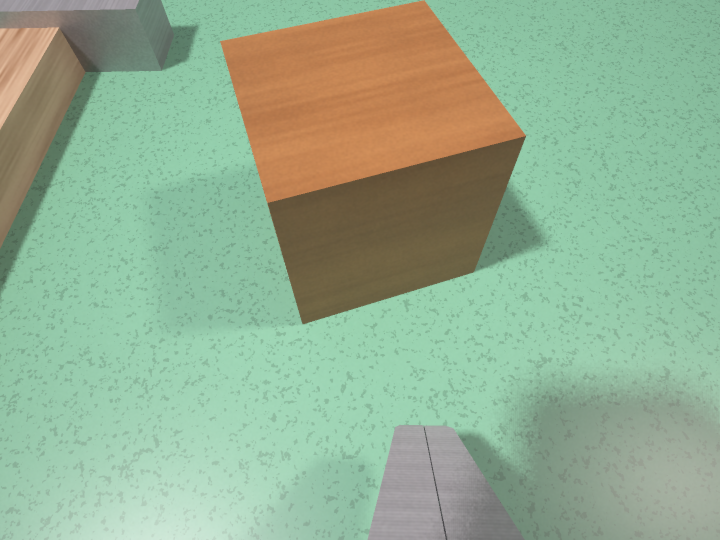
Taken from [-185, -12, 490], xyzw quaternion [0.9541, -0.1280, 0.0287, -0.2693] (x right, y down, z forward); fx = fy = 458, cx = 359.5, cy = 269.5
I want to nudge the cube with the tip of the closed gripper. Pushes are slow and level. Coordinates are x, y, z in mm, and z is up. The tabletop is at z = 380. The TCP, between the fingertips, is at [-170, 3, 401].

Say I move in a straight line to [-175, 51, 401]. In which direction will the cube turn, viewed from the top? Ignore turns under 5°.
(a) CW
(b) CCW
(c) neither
a

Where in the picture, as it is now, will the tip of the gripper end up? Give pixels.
[338, 236]

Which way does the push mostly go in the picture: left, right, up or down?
up

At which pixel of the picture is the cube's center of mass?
[360, 169]

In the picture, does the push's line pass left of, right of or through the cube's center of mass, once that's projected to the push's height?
Left of it

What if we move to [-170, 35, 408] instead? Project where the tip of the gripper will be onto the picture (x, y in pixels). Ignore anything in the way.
[375, 273]

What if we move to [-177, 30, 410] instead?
[349, 293]
